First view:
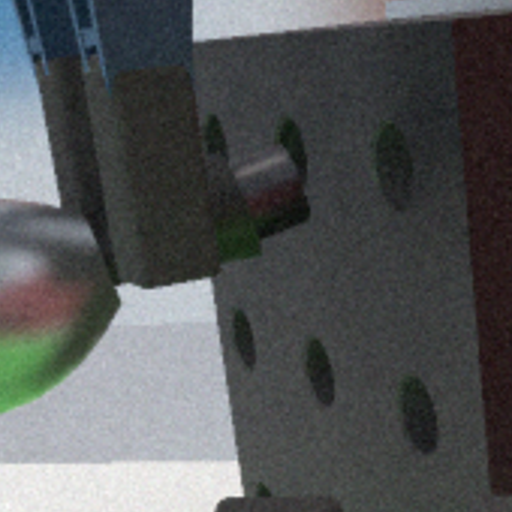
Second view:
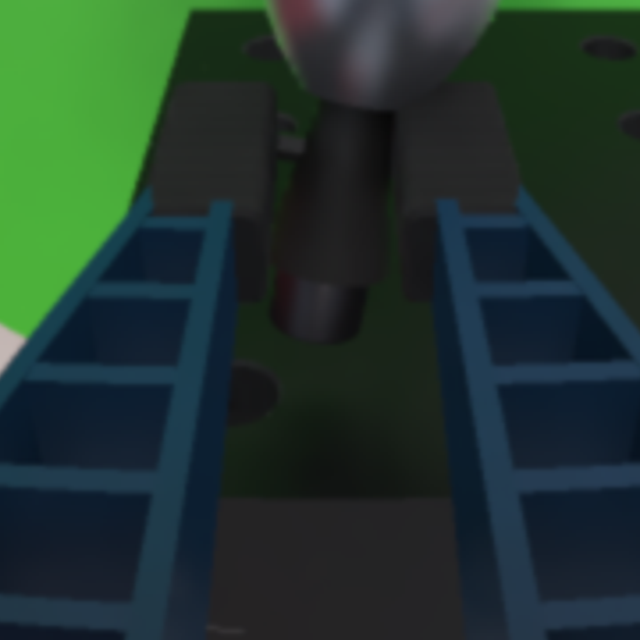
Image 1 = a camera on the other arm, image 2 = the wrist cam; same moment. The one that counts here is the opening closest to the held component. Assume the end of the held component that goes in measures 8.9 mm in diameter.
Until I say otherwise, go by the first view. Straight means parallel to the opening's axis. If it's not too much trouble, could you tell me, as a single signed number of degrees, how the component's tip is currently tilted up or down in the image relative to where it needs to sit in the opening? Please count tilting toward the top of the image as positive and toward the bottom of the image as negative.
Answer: +12°
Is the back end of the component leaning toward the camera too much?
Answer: No
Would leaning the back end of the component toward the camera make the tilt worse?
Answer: No
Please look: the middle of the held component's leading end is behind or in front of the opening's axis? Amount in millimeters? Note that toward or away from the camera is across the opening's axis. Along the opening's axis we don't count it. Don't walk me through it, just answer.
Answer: behind, 8.2 mm
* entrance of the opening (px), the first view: (391, 168)
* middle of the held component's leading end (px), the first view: (294, 182)
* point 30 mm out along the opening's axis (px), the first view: (121, 212)
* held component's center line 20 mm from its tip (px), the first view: (125, 250)
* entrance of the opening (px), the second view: (231, 391)
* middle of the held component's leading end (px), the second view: (313, 324)
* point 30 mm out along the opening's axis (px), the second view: (213, 122)
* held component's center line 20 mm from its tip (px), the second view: (351, 122)
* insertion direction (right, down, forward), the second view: [0.01, 0.90, 0.44]
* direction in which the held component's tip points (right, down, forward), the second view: [-0.17, 0.96, 0.22]
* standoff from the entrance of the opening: 8.0 mm
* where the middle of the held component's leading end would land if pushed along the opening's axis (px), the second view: (314, 387)
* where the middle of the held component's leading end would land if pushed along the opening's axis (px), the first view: (359, 171)
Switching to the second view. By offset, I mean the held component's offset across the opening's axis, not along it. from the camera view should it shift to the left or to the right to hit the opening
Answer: to the left
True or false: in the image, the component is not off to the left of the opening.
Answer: True
